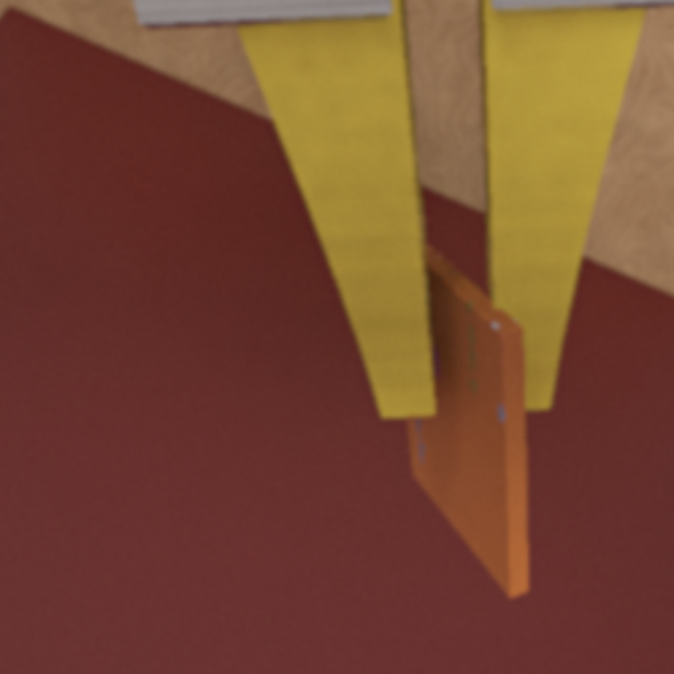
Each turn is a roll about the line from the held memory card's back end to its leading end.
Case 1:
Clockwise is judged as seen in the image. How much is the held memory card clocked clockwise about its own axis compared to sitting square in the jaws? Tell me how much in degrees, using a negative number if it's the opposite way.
-26

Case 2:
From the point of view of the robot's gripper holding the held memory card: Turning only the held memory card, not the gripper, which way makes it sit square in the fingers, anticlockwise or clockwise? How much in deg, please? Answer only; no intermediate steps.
clockwise, 26 degrees
